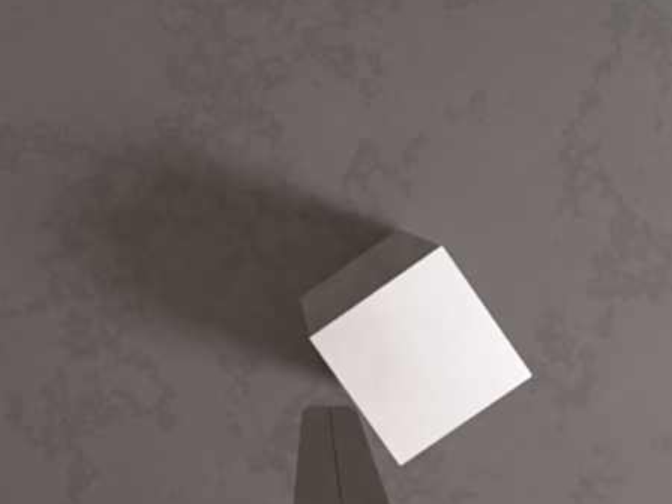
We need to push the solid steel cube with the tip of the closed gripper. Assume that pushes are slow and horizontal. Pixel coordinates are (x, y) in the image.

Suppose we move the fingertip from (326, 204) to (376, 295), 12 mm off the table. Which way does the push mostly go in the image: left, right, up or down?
down

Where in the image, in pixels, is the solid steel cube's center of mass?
(399, 331)

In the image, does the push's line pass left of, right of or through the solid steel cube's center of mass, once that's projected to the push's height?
Through it

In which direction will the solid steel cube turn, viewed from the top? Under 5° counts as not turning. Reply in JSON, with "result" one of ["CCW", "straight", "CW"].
{"result": "straight"}
